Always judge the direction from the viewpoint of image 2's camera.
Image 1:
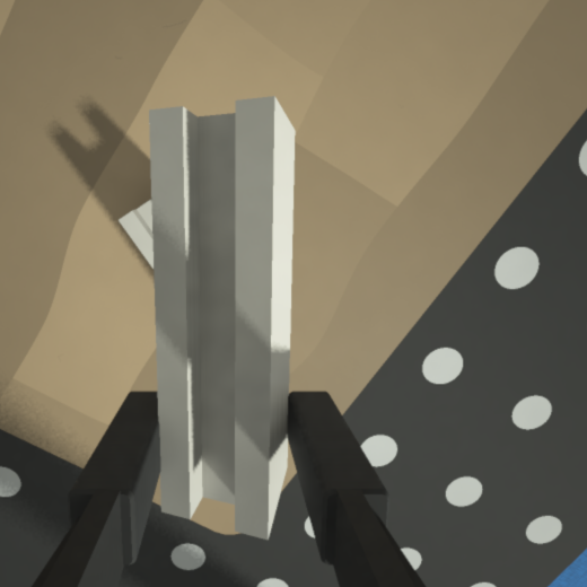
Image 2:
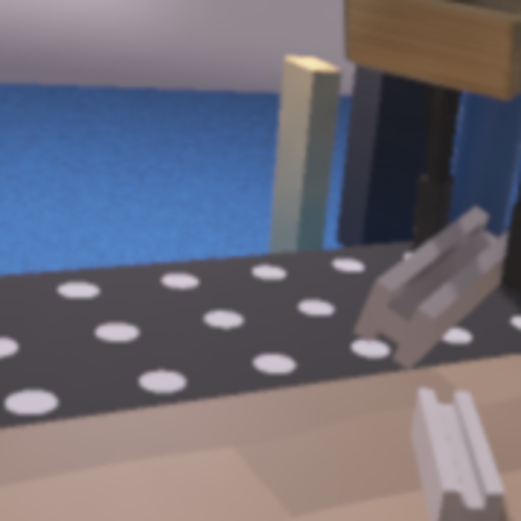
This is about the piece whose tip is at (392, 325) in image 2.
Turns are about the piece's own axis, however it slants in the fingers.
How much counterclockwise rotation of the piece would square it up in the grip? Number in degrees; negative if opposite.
18
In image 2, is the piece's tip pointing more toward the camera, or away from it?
Toward
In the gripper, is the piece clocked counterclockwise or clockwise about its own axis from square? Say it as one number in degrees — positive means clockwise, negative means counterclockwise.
18
